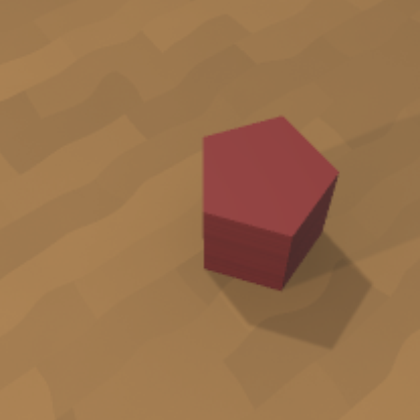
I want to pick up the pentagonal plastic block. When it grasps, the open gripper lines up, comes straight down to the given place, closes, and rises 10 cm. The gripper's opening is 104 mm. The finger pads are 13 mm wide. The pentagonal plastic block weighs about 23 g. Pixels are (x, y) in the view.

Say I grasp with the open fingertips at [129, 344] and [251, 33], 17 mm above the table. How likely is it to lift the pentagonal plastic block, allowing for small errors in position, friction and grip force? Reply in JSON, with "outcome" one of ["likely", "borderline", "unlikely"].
{"outcome": "borderline"}
